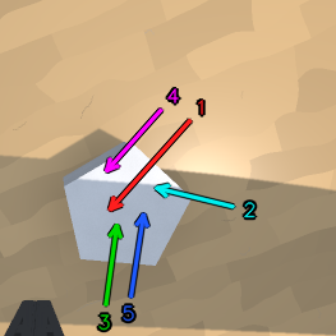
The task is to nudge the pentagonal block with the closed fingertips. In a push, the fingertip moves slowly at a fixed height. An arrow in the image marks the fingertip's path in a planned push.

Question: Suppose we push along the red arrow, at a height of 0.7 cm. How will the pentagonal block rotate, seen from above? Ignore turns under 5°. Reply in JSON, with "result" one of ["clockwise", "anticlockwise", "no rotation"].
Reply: {"result": "no rotation"}
